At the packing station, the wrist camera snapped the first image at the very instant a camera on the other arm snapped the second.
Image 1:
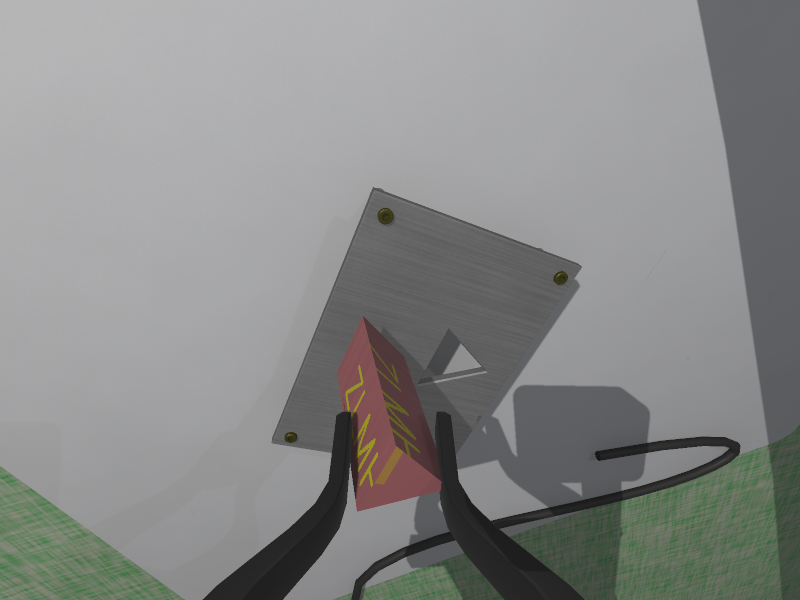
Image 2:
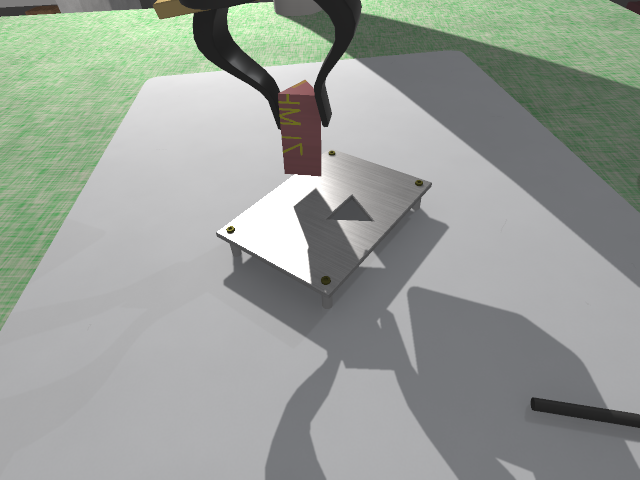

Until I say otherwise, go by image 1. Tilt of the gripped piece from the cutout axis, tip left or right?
Left
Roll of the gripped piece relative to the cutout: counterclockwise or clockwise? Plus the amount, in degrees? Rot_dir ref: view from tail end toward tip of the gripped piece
0.8° clockwise
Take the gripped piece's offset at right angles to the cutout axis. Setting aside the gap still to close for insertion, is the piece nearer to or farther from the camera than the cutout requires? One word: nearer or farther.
nearer
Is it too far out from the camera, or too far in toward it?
Too far in toward the camera, 25 mm.
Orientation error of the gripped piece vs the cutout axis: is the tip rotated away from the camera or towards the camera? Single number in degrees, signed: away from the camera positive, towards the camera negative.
-1.3
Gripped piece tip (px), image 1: (368, 348)
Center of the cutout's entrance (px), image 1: (451, 363)
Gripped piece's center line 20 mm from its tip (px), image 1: (380, 396)
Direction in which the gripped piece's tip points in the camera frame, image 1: [-0.20, -0.51, 0.84]
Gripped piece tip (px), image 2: (304, 169)
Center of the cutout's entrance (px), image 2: (350, 211)
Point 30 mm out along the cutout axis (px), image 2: (350, 162)
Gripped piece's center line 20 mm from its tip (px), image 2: (303, 137)
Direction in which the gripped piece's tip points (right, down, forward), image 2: [0.01, 0.72, 0.70]
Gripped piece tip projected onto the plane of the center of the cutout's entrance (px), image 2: (306, 185)
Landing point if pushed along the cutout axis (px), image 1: (364, 326)
